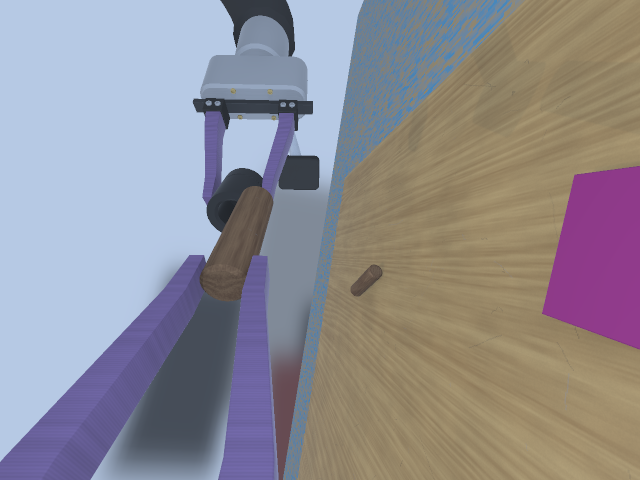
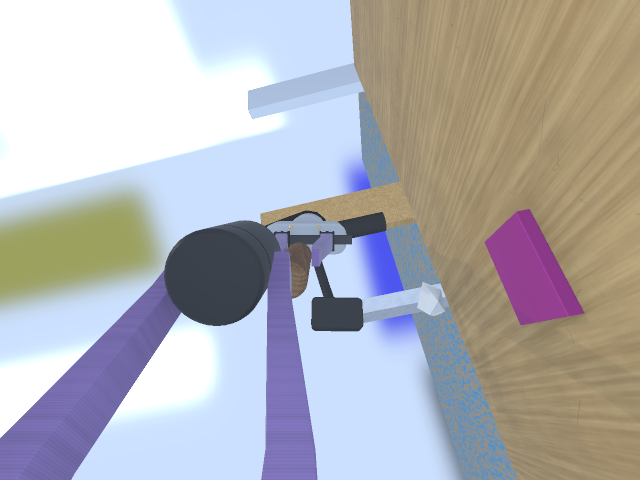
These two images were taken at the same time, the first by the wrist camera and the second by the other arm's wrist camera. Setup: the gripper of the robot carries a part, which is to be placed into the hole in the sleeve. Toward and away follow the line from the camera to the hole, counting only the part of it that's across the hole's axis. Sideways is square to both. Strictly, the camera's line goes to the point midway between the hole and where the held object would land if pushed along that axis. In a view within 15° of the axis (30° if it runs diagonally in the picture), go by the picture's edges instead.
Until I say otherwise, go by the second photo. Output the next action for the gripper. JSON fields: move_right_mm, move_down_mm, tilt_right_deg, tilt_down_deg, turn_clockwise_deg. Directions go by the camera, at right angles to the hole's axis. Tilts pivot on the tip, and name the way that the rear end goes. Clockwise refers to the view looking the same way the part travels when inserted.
{"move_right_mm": -21.2, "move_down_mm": -16.7, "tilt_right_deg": 0, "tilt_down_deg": 0, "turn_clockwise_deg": 0}
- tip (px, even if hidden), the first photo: [257, 199]
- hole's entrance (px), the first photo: [232, 215]
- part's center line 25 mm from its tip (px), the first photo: [250, 218]
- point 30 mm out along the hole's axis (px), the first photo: [221, 238]
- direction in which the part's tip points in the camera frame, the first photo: [-0.01, -0.56, 0.83]
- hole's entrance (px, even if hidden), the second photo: [246, 255]
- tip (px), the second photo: [288, 281]
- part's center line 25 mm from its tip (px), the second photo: [292, 271]
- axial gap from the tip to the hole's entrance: 8 mm
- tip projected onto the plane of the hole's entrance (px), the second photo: [286, 285]
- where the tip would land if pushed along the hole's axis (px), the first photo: [259, 194]

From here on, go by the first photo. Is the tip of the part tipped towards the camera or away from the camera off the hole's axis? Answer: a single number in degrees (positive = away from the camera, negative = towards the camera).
0
